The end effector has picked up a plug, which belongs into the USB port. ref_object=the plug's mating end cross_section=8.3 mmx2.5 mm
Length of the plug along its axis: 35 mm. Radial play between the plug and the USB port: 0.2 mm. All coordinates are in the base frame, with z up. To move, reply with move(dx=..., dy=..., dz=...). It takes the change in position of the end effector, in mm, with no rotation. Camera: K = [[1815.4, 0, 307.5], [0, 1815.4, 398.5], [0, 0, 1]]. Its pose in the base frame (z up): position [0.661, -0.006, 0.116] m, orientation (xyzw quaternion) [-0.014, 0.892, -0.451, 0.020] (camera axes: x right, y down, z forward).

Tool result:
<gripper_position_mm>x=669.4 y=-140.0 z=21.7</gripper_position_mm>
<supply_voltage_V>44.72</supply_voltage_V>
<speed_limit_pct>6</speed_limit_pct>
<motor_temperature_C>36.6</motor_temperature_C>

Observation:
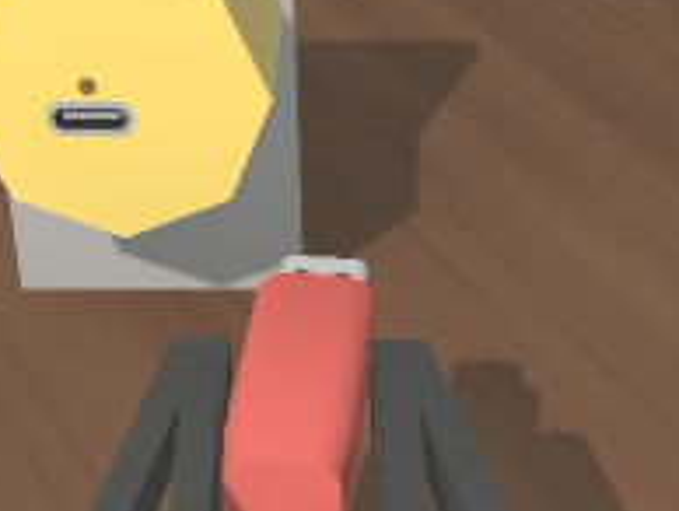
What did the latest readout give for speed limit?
6%
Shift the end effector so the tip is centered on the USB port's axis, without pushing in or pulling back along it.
move(dx=28.3, dy=0.0, dz=-3.8)
